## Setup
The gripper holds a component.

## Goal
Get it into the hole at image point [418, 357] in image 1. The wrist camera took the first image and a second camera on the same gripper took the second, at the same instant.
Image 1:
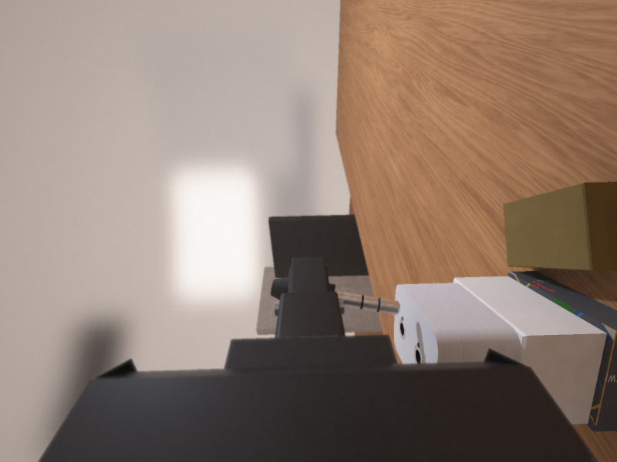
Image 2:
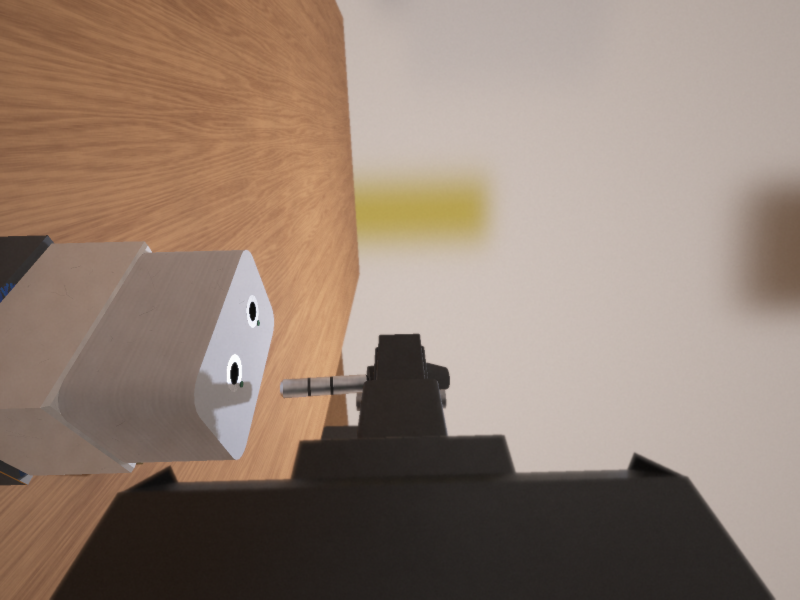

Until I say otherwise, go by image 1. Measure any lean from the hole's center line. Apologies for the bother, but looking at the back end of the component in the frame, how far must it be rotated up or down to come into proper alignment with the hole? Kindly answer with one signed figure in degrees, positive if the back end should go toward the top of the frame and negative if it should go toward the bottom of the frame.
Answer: -11°
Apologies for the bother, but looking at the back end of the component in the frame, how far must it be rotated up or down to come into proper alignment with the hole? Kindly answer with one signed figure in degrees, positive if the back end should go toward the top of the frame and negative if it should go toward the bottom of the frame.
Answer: -11°
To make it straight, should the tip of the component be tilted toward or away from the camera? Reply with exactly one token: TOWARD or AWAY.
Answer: AWAY
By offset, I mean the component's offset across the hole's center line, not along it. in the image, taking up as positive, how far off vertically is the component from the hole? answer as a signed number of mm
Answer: +21.2 mm
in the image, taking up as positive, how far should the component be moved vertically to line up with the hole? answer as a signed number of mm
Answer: -21.2 mm
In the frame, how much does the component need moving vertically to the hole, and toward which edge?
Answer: 21.2 mm, toward the bottom edge
